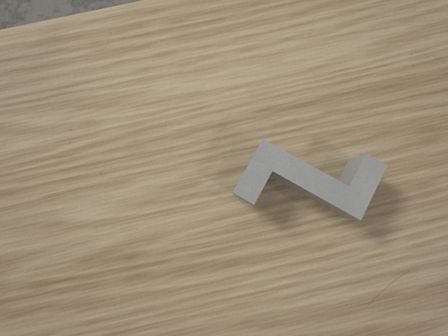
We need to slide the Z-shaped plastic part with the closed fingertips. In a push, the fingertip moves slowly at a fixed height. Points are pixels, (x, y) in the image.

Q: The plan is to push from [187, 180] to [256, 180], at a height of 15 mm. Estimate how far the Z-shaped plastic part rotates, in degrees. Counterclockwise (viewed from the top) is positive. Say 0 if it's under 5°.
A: 0
